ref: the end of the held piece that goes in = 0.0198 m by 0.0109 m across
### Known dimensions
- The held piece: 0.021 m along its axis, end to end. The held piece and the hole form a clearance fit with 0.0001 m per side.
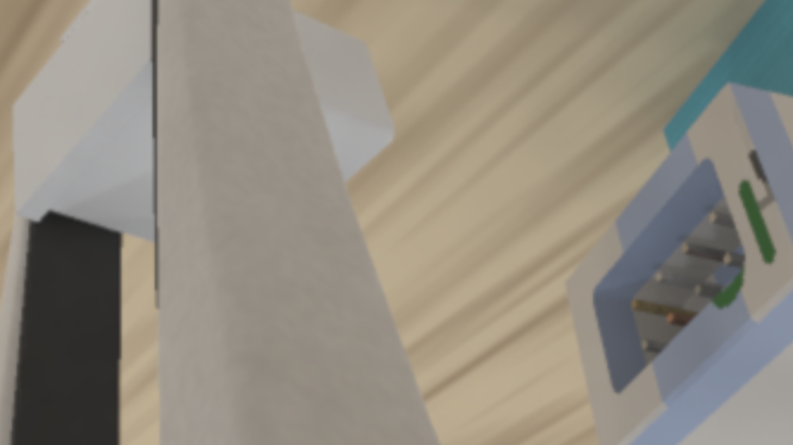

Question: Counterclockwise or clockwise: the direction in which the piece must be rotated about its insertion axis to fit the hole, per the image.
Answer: clockwise
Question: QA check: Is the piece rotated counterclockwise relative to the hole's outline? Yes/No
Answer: Yes
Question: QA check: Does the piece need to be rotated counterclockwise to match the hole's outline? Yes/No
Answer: No
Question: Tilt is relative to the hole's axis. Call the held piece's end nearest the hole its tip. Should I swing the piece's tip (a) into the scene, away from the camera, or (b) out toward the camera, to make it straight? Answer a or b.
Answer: b
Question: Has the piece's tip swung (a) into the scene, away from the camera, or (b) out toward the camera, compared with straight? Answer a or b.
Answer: a
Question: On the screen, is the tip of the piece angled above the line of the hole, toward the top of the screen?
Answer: No
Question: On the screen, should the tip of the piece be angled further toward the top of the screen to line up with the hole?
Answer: Yes
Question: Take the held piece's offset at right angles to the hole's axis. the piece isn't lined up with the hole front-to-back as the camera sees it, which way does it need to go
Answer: forward, toward the camera
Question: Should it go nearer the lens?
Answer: Yes
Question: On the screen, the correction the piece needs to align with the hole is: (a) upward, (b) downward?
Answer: (b) downward
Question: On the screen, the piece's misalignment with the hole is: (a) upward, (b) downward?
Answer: (a) upward
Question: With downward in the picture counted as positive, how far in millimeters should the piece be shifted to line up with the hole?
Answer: +3 mm
